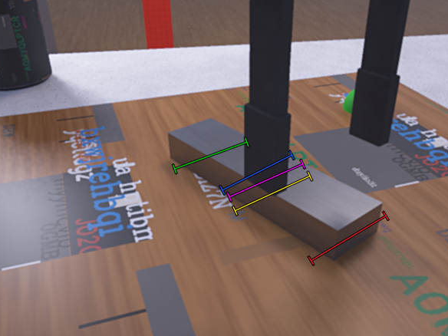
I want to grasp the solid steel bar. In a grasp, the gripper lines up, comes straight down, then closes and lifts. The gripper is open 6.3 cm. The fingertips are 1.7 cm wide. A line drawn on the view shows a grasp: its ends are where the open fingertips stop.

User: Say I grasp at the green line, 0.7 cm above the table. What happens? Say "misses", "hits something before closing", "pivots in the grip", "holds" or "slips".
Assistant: pivots in the grip
